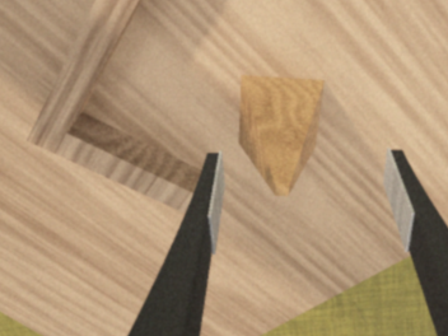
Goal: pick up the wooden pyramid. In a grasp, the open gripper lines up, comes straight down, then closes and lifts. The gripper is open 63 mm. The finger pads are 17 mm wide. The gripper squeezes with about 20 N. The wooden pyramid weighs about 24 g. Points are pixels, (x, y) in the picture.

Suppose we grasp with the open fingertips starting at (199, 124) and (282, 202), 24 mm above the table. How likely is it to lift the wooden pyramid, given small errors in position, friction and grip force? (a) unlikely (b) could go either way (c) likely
a
